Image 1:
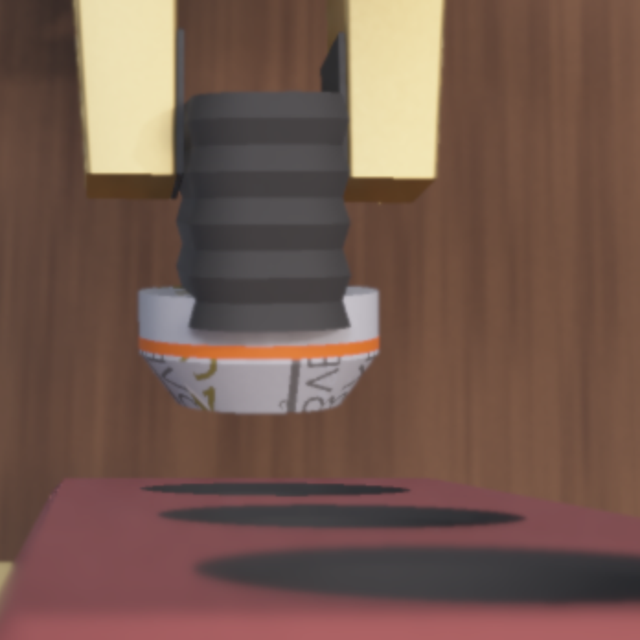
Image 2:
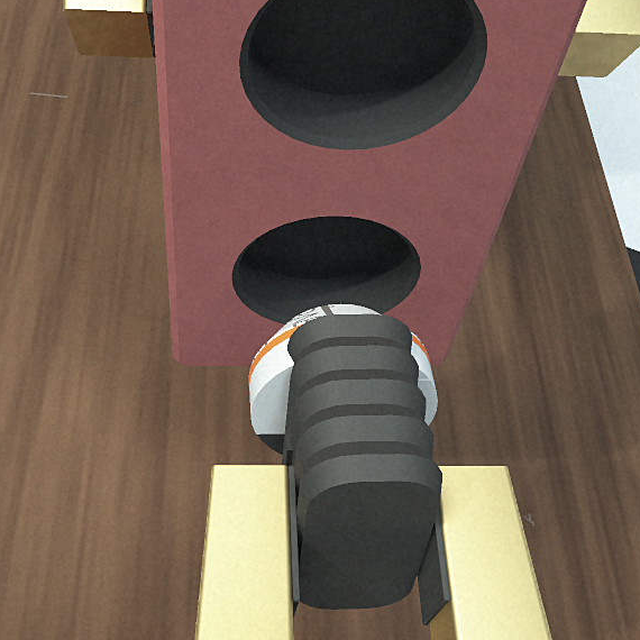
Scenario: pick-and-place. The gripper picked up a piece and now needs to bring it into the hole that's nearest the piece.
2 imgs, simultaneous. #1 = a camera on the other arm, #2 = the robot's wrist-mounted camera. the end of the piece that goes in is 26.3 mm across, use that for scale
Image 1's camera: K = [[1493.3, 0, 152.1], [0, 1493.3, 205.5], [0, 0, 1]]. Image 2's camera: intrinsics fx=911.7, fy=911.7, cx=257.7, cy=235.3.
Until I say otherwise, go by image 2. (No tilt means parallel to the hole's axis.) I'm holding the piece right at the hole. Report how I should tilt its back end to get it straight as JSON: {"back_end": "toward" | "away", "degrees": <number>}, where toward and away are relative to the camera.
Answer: {"back_end": "away", "degrees": 8.0}

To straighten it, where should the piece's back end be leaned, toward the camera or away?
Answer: It should be leaned away from the camera.

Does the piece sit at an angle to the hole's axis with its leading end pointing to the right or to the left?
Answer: left

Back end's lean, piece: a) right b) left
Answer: a

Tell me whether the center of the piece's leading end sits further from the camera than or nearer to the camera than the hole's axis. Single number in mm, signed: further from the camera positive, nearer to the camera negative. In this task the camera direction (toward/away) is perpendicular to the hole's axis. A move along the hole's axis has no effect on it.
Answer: 4.8
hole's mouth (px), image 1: (274, 488)
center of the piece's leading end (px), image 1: (258, 401)
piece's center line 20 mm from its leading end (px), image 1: (257, 220)
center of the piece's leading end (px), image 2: (334, 345)
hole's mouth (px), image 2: (326, 276)
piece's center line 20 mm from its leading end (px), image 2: (350, 459)
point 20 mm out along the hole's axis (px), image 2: (336, 392)
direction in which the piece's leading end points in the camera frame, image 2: [-0.04, -0.68, 0.73]
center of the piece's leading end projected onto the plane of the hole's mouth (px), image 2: (330, 294)
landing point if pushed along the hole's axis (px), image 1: (259, 486)
